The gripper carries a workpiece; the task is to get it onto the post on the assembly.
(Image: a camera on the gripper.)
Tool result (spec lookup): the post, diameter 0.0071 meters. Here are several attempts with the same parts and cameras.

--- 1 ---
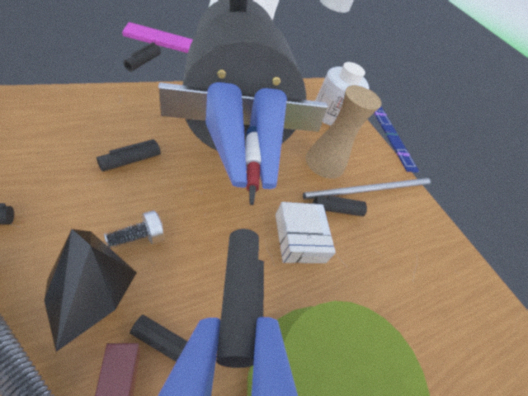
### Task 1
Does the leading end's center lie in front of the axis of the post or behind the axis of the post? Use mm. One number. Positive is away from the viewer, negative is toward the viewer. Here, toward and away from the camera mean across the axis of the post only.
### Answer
-1.1
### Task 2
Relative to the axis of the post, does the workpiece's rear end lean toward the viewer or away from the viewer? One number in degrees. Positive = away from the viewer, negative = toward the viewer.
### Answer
3
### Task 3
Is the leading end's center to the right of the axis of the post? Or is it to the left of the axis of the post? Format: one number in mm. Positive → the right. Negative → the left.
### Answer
-2.3
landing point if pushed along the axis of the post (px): (246, 201)

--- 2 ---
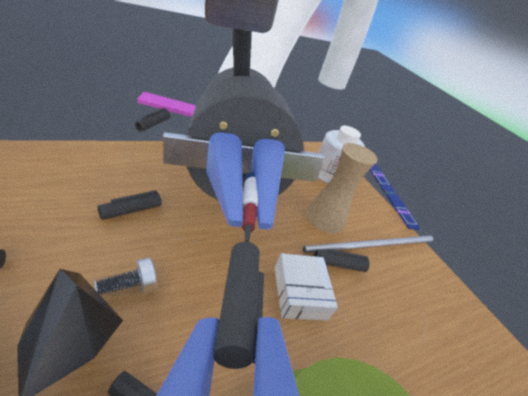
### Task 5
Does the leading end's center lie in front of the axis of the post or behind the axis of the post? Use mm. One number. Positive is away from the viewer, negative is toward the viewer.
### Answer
0.0
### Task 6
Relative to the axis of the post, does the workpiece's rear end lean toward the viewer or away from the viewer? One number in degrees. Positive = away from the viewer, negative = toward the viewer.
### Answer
0
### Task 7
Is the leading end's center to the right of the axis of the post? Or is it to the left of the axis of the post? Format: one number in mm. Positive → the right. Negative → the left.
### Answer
0.0
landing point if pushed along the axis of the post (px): (246, 242)
